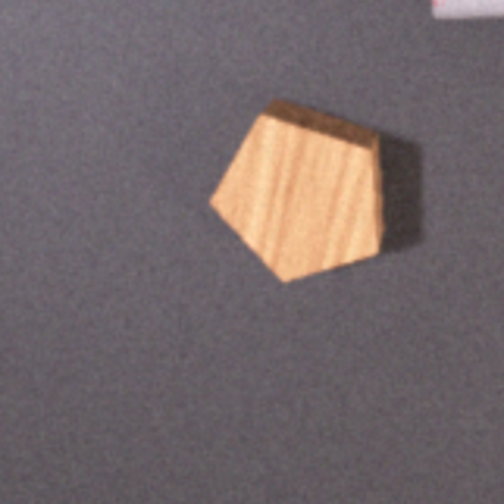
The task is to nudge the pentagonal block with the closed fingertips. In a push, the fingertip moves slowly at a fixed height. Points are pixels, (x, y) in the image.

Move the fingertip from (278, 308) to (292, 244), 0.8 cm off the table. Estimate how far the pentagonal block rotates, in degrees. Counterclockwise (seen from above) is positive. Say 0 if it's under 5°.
0

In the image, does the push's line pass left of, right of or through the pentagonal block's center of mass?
Through it

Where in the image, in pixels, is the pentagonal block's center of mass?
(306, 192)
